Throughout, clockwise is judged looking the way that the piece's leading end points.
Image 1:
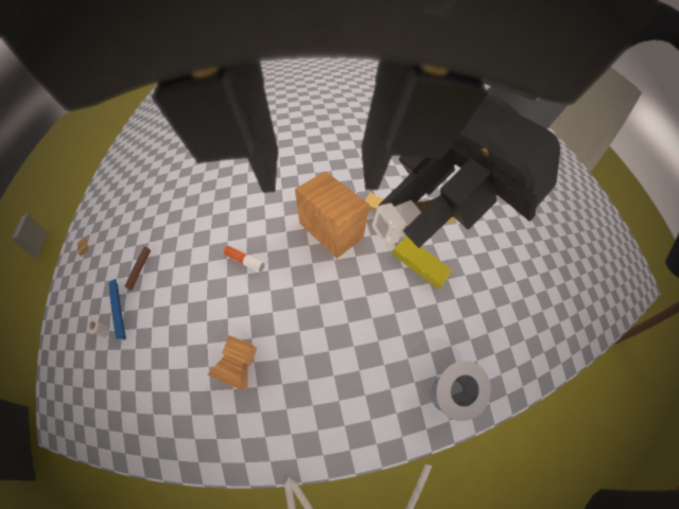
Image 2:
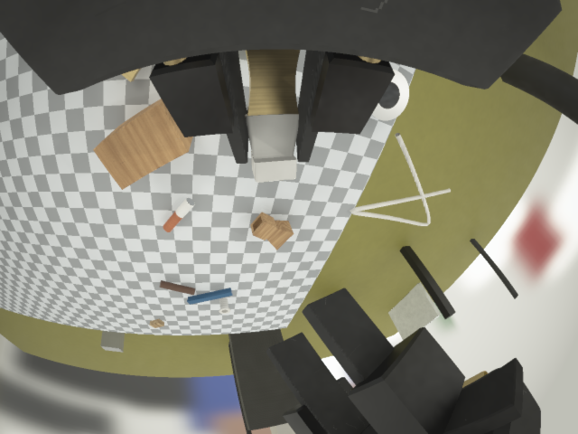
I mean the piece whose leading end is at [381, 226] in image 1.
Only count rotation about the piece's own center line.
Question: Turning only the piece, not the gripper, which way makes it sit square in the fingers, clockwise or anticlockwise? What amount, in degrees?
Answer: clockwise, 10°
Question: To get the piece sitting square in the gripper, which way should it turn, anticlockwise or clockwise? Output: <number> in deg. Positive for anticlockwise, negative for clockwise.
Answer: -10
